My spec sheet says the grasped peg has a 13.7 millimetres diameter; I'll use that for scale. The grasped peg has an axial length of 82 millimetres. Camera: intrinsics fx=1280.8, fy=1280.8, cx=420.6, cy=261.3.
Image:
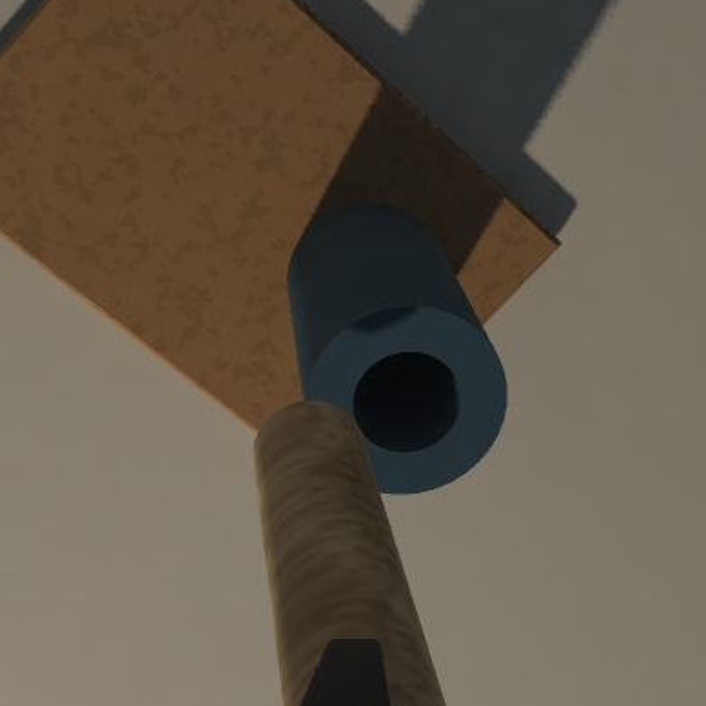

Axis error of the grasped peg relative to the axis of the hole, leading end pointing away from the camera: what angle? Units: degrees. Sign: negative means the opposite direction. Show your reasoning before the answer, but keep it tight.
If it were straight, the grasped peg would be seen about 26° from end-on
It's seen about 27° from end-on
Its tail end leans 27 - 26 = 1° farther from the camera, so its leading end points closer to the camera
So: -1
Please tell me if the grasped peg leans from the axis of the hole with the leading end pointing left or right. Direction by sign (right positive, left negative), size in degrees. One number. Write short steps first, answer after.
Leading end at (307, 444)
30 mm back along its center line: (335, 574)
If it were straight, that would be at (324, 573)
The difference has a component of 10.0 px right
At about 9.85 px/mm, that's 10.0 / 9.85 = 1.0 mm
Its tail end leans asin(1.0 / 30) = 2° that way, so its leading end points left
So: -2
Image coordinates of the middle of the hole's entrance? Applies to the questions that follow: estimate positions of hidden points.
(407, 402)
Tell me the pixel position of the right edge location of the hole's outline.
(460, 390)
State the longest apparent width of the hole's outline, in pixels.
109 px
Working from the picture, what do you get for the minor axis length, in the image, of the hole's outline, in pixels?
99 px
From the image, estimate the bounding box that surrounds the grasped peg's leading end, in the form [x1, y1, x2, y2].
[267, 408, 347, 481]
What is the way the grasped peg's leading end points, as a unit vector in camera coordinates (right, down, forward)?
[-0.18, -0.31, 0.94]
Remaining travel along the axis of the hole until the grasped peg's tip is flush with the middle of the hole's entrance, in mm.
9.8 mm
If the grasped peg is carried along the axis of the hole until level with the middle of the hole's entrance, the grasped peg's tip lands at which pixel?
(303, 412)
